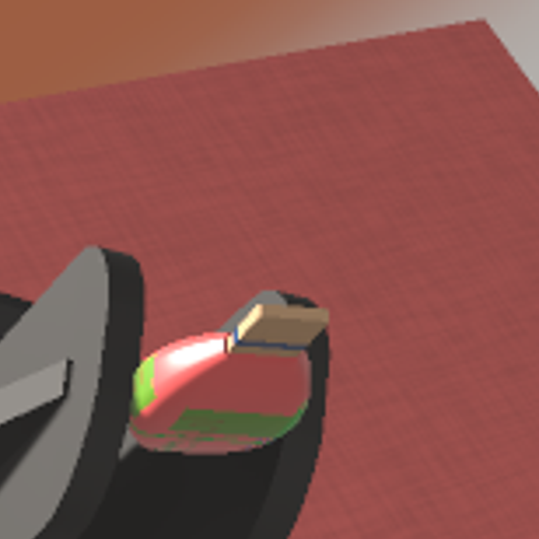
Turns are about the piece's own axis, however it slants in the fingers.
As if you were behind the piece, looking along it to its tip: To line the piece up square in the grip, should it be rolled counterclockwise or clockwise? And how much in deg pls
counterclockwise, 7.4°
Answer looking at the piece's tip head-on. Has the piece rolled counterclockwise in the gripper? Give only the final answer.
yes
